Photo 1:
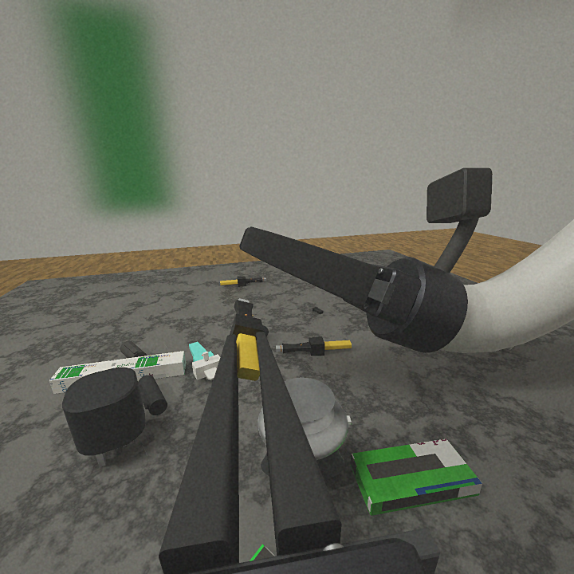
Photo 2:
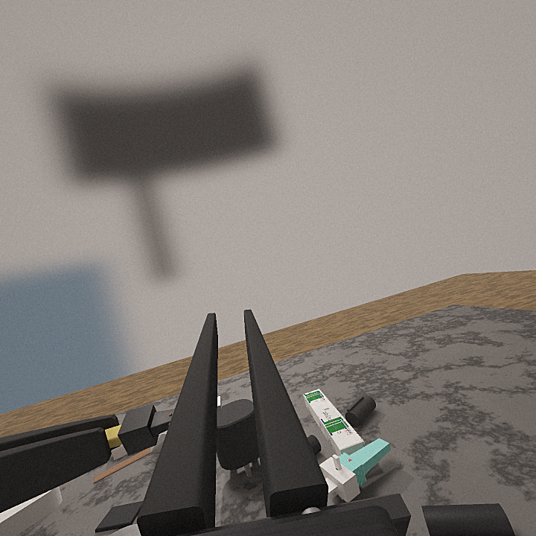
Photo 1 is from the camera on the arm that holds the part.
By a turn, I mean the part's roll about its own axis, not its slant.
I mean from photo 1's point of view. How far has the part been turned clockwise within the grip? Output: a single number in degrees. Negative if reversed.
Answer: +20
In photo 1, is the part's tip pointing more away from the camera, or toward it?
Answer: away
